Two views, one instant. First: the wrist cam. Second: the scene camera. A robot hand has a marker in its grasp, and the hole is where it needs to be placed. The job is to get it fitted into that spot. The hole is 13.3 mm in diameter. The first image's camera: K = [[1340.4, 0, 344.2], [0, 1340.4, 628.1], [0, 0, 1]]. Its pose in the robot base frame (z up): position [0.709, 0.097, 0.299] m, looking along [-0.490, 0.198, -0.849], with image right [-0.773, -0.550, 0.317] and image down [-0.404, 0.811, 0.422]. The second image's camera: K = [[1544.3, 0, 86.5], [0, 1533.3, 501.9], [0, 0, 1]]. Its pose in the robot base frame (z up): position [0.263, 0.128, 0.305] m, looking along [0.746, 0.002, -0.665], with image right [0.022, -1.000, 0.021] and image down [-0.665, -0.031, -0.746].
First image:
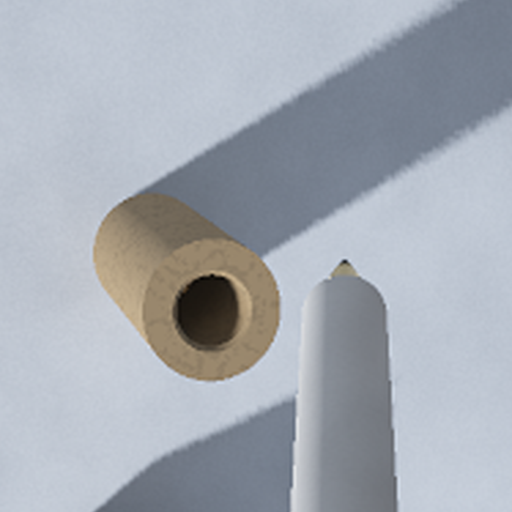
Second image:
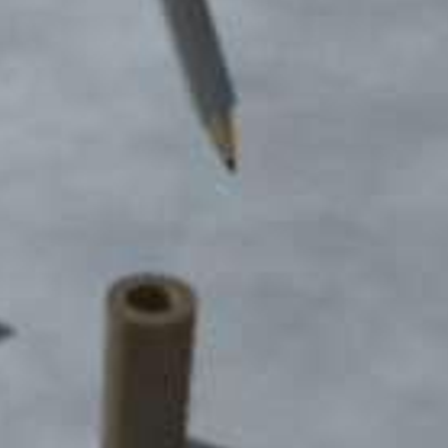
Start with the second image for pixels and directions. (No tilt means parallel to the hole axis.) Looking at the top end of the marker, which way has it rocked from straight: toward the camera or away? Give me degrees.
Away from the camera, 7°

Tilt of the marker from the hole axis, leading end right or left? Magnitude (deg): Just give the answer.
right, 21 deg

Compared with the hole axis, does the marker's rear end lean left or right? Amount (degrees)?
left, 21 deg

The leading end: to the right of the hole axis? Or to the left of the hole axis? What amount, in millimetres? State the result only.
right, 19.8 mm

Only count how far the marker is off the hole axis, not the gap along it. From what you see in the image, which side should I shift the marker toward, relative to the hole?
The left

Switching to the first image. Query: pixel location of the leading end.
[344, 262]

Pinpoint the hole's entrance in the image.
[212, 311]

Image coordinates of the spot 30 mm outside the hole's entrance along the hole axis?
[255, 352]

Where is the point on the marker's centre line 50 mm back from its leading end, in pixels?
[344, 421]

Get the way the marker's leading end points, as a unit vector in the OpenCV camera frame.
[0.00, -0.62, 0.79]

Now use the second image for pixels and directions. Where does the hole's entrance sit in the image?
[151, 298]

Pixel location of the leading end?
[233, 173]

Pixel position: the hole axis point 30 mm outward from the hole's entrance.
[157, 206]

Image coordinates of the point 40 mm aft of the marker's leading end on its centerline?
[190, 31]

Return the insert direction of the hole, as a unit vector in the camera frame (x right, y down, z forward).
[-0.02, 0.75, 0.67]

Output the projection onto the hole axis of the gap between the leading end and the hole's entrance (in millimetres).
41.2 mm

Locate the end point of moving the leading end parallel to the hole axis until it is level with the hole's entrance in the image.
[221, 301]

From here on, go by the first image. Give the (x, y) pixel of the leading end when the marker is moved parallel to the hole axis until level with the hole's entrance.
[272, 219]
